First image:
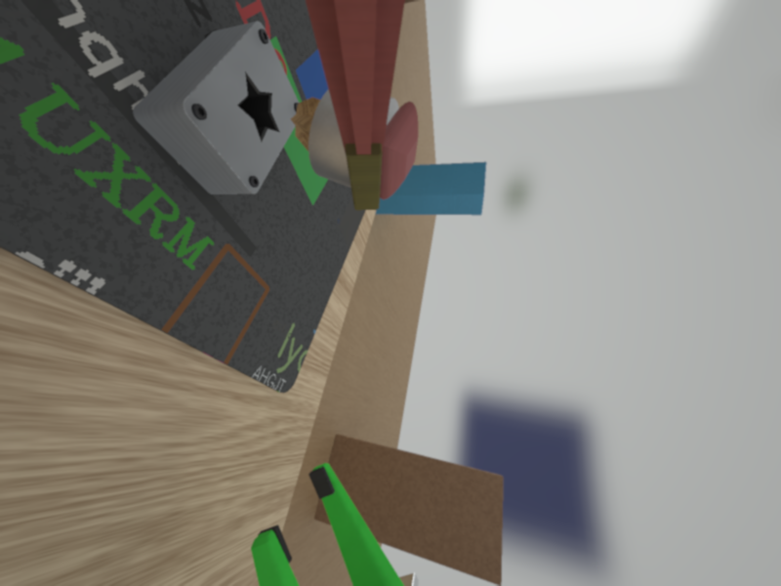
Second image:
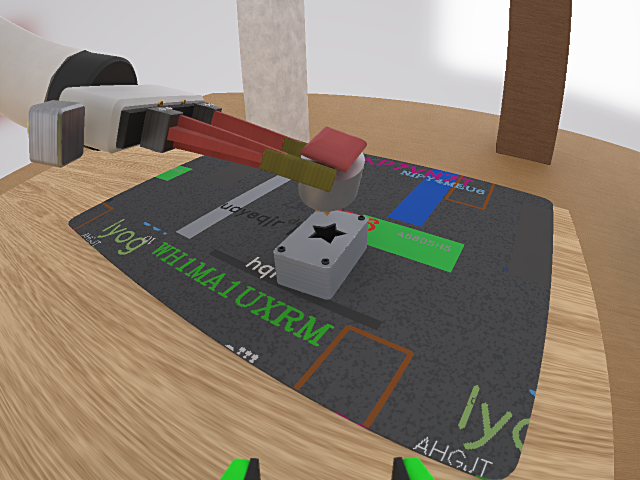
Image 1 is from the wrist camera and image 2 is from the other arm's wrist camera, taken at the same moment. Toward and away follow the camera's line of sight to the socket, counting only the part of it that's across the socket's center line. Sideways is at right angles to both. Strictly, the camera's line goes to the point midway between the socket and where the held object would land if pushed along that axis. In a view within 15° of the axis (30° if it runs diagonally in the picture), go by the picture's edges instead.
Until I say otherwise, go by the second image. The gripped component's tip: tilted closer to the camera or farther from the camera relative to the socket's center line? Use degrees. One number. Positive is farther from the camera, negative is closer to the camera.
18
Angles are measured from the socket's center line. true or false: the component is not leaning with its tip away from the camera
false
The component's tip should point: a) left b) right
b
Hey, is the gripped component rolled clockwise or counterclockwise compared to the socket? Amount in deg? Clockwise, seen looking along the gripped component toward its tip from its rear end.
0°
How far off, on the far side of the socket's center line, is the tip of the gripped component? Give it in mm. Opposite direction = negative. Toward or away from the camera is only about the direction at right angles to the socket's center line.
-8.2
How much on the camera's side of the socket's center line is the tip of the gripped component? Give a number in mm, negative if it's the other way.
8.2
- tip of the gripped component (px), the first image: [299, 120]
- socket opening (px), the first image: [260, 109]
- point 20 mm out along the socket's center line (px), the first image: [292, 106]
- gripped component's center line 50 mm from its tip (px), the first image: [389, 151]
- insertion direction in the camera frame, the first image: [-0.96, -0.09, 0.27]
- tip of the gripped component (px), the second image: [325, 208]
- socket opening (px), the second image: [326, 232]
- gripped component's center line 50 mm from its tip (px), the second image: [334, 152]
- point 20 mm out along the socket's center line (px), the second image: [326, 209]
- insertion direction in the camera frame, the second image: [0.03, 0.84, 0.54]
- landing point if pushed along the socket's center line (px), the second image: [326, 238]
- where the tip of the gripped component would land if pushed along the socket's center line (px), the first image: [258, 124]
